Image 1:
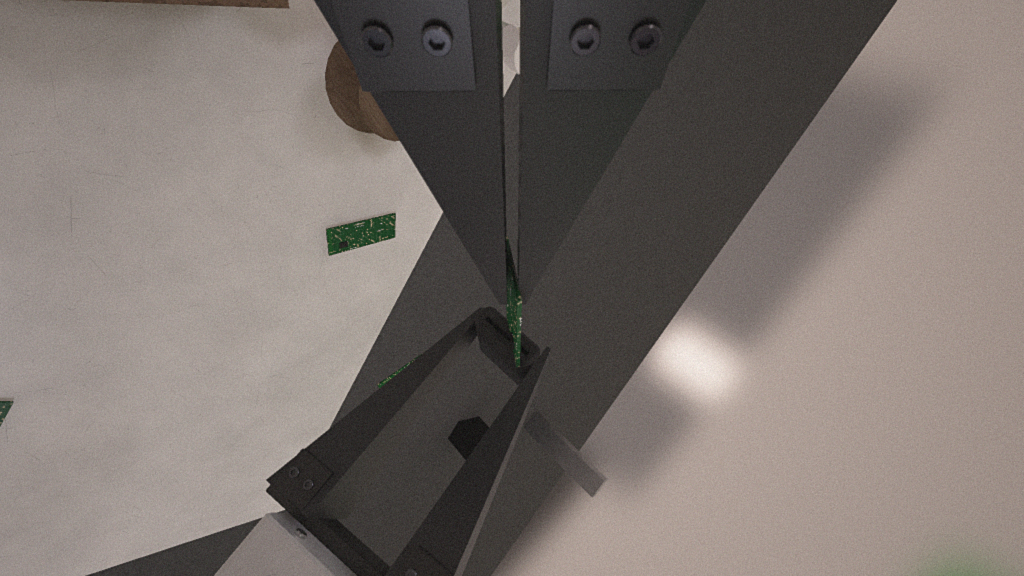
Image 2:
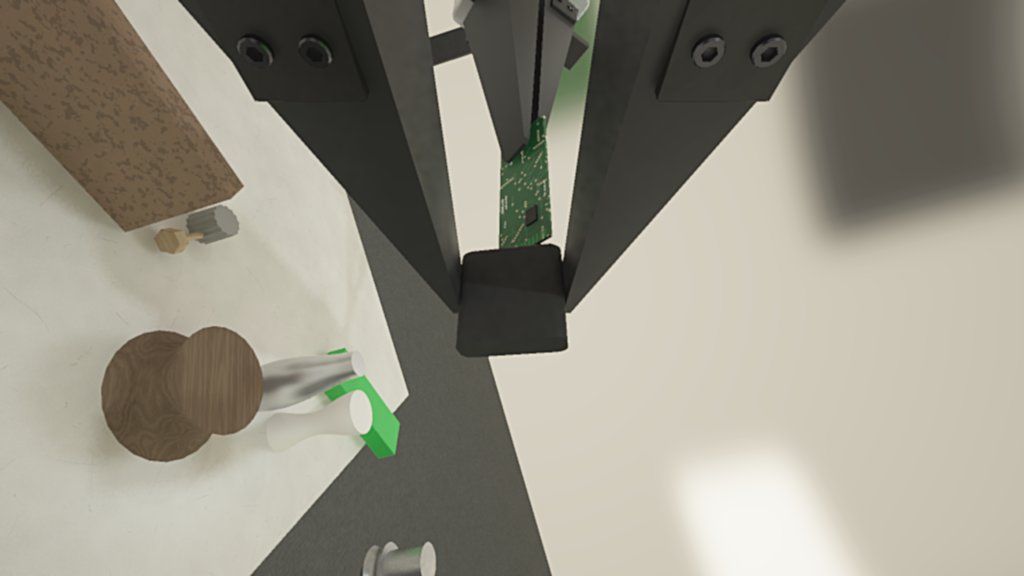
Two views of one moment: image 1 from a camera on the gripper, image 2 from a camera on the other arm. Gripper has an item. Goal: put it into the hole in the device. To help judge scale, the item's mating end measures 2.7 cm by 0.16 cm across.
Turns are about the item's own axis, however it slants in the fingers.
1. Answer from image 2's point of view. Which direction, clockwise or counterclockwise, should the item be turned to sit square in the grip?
Counterclockwise
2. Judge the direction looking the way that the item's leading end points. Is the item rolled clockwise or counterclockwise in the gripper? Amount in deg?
Counterclockwise, 10°
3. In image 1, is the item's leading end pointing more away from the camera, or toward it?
Away
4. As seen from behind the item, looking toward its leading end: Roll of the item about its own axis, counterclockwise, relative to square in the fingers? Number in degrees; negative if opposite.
10
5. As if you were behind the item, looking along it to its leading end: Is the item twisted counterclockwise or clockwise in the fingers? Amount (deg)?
Counterclockwise, 10°
